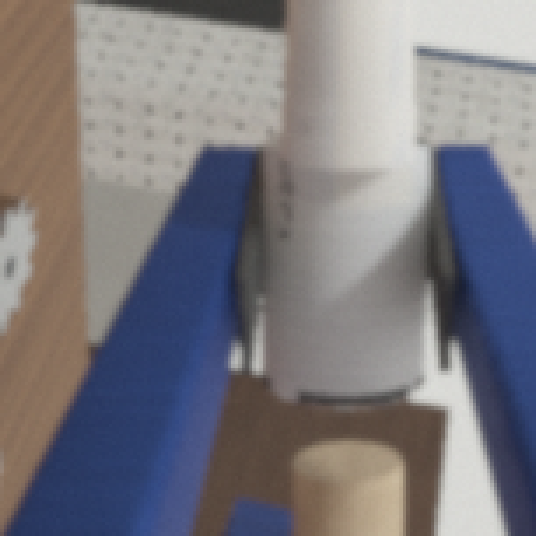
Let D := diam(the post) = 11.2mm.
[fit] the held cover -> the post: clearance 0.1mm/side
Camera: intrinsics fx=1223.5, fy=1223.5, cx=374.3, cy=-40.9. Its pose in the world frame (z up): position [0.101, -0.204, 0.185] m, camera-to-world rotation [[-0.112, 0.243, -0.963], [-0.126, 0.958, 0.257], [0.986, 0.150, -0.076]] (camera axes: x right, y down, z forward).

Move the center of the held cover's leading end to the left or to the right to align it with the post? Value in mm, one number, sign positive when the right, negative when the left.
0.4

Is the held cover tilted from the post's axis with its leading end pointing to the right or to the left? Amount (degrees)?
1.1° left

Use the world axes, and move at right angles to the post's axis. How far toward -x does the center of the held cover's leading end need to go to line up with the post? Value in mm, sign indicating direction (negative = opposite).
-1.5

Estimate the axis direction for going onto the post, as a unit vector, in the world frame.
[0.27, 0.95, 0.16]

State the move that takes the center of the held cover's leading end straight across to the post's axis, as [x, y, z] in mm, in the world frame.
[1.5, -0.5, 0.6]

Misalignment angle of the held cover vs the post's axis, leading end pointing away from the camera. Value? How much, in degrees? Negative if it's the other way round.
3.0

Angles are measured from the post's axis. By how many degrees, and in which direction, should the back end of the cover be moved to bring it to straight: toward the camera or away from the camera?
3.0°, away from the camera

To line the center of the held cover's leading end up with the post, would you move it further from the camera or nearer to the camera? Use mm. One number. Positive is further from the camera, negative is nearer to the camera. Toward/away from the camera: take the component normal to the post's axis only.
-1.6

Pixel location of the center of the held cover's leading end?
(343, 378)

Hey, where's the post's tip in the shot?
(347, 461)

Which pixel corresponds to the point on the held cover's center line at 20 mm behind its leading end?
(346, 187)

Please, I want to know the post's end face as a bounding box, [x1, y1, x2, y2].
[293, 441, 401, 482]

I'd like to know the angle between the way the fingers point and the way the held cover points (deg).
106.7

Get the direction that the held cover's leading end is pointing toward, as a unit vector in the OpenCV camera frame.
[-0.02, 1.00, 0.02]

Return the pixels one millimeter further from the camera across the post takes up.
3.7

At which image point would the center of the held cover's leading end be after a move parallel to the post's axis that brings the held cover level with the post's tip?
(343, 455)

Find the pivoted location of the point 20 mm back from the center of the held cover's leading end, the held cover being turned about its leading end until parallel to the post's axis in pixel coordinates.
(342, 185)

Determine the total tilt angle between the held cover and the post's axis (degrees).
3.2
